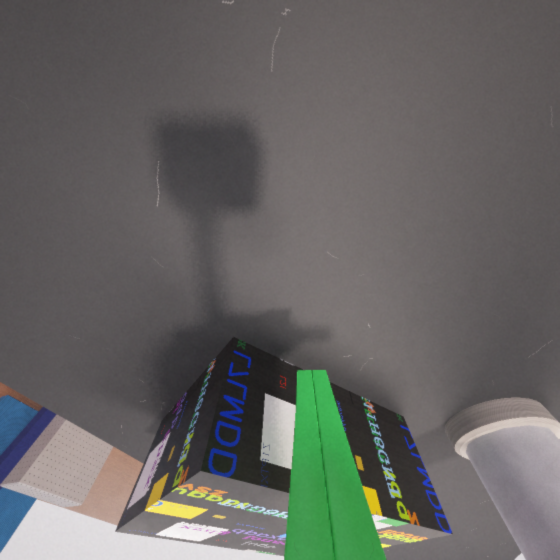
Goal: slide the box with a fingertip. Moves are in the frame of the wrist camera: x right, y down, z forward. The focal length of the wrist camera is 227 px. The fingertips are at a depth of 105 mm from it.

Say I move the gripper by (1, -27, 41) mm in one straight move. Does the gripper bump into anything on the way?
No.
